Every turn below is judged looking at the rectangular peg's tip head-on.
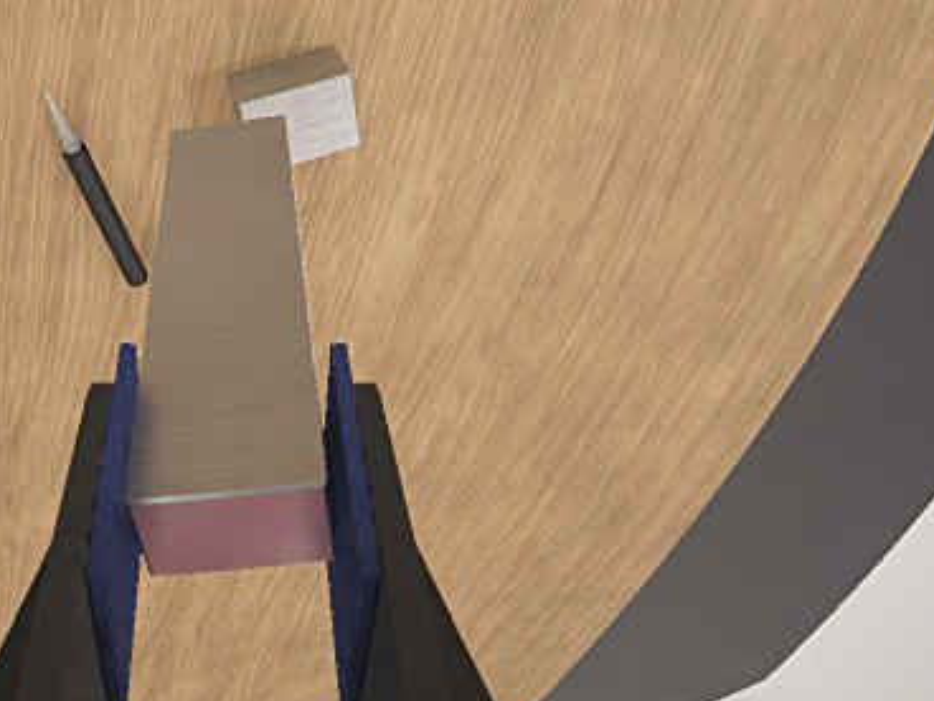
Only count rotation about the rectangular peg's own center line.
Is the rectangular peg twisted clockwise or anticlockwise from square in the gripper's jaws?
Clockwise

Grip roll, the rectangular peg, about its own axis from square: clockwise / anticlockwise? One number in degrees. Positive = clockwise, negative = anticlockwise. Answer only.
9
